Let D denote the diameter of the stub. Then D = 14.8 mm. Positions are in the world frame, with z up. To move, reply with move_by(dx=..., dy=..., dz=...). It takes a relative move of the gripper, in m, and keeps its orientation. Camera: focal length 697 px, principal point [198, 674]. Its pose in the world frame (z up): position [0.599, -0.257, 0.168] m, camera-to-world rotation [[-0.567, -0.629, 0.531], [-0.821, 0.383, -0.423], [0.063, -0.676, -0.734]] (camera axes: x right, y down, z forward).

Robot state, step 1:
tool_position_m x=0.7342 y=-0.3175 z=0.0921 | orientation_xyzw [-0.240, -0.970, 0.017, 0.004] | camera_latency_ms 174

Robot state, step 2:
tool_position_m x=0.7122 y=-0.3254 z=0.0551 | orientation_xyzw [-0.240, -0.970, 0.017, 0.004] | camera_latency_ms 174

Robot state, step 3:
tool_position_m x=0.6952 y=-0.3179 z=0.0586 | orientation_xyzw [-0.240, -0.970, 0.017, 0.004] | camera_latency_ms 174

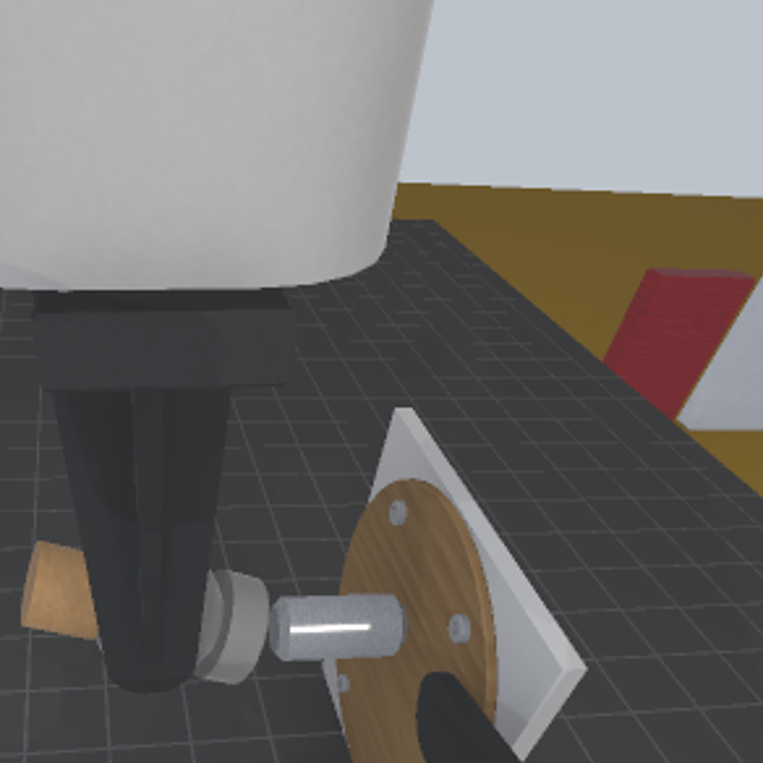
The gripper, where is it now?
x=0.6952 y=-0.3179 z=0.0586
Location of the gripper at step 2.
x=0.7122 y=-0.3254 z=0.0551
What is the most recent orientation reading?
[-0.240, -0.970, 0.017, 0.004]
